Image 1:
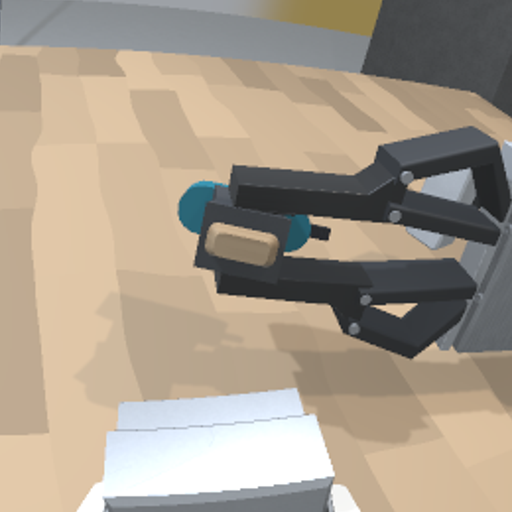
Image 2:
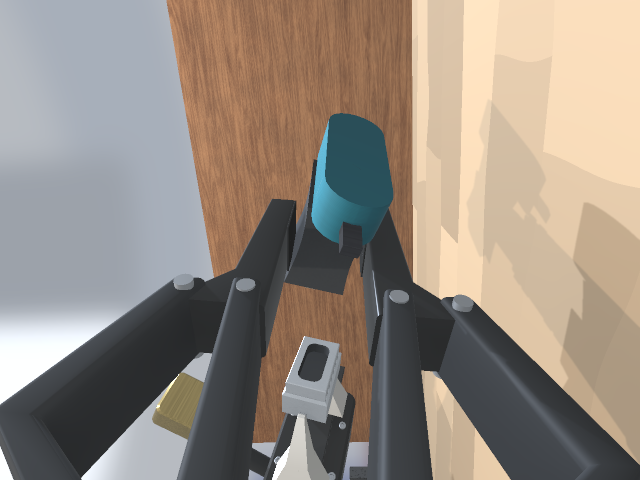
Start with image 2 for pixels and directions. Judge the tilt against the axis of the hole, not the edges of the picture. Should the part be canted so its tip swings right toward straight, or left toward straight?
Right
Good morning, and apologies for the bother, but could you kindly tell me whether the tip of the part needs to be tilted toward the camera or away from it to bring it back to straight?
Toward
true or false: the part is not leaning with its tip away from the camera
false
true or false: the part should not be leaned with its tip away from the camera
true
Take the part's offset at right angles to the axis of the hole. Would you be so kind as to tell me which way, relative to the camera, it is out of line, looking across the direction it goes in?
Toward the camera
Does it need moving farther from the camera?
Yes.
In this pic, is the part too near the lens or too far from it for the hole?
Too near
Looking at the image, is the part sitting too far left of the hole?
Yes
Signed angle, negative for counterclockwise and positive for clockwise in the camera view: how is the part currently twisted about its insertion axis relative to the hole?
-13°
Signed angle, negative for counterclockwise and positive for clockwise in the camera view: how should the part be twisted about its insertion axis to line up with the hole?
13°
